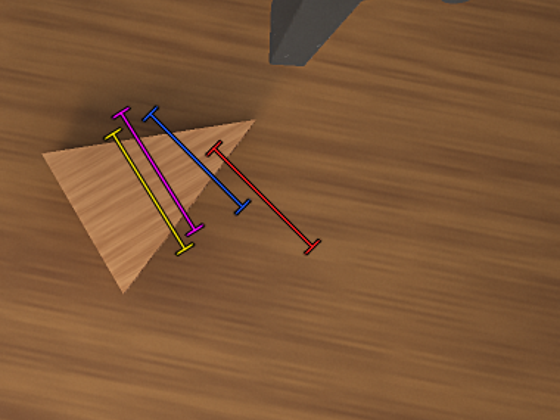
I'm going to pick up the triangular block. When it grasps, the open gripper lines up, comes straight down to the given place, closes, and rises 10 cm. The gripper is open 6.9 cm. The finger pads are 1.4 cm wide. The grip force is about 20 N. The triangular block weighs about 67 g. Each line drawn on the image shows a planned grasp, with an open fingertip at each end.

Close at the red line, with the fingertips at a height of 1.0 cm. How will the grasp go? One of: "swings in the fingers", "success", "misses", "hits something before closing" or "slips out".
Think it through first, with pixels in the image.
Open fingertips: [214, 148] and [312, 246]
Way in: a finger hits the triangular block at [197, 139].
Answer: hits something before closing
